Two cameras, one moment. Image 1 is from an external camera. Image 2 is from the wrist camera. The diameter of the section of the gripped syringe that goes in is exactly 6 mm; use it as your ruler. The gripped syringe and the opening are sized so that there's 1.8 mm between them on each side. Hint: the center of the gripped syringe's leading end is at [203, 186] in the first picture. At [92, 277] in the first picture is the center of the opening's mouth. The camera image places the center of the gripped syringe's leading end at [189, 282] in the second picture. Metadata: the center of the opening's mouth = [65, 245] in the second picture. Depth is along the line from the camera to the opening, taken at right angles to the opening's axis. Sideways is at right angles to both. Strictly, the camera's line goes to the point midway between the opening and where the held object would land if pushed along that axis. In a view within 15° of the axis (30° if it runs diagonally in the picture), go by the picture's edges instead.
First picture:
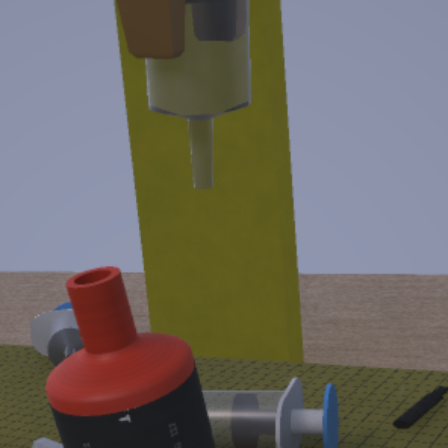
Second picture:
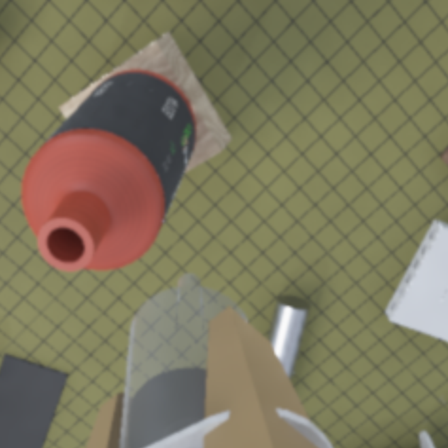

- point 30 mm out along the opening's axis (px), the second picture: [25, 307]
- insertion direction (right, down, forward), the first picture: [0.22, 0.89, 0.39]
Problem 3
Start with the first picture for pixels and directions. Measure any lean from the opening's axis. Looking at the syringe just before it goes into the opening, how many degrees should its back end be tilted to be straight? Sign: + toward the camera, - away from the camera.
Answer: -4°
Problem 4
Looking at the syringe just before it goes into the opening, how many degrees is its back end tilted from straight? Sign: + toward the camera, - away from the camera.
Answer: +4°
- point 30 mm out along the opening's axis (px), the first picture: [58, 156]
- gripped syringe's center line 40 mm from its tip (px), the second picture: [190, 404]
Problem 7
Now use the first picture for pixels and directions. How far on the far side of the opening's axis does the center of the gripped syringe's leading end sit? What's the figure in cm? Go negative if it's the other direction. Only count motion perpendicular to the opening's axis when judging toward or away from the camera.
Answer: 0.5
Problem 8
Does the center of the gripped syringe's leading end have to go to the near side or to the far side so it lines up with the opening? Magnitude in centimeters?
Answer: near side, 0.5 cm
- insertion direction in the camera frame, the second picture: [0.14, -0.56, 0.82]
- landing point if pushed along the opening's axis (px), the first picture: [215, 240]
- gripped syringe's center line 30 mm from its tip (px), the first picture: [197, 58]
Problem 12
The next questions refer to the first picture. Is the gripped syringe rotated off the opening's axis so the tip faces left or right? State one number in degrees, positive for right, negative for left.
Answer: -9
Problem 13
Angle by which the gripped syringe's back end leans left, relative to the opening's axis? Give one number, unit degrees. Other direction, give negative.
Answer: -9
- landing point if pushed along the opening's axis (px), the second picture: [198, 254]
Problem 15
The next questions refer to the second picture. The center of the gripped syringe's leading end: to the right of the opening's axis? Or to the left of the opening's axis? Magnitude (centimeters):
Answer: right, 2.9 cm
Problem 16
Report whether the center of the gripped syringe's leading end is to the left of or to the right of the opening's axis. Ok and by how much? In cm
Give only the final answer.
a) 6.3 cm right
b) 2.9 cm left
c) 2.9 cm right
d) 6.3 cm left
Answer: c
